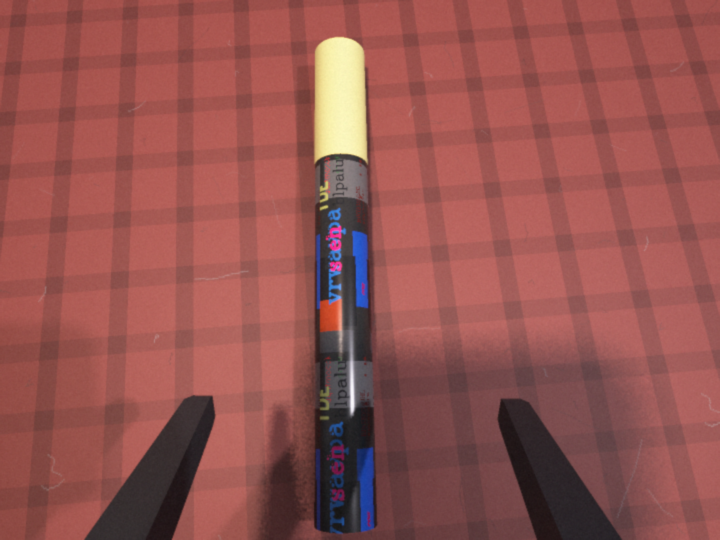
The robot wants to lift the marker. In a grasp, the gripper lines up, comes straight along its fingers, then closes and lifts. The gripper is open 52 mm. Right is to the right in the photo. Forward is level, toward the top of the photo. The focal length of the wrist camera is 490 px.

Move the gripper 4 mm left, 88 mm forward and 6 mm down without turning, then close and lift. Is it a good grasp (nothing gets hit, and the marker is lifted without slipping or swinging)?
No

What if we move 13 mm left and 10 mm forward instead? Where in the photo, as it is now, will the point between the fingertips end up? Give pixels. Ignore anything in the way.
(285, 350)

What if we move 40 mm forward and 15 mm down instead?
(357, 229)

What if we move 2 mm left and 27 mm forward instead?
(348, 264)
